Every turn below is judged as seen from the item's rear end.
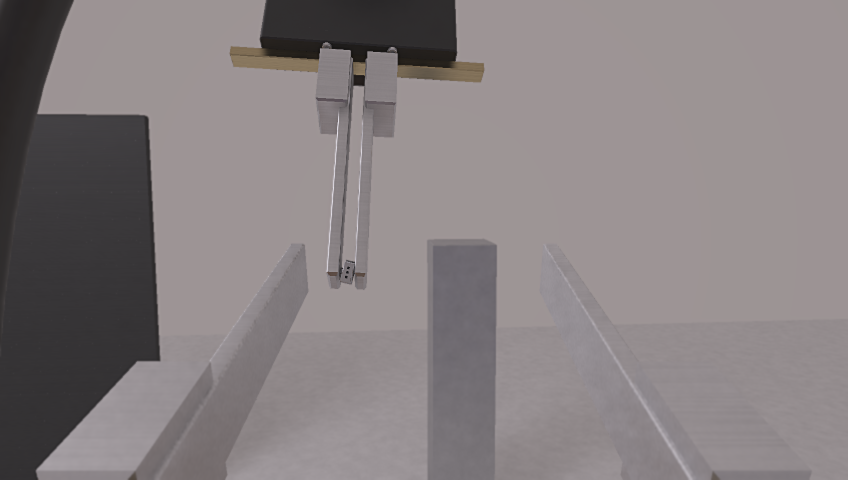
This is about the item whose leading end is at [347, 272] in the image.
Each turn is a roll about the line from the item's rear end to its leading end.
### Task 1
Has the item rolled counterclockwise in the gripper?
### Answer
Yes
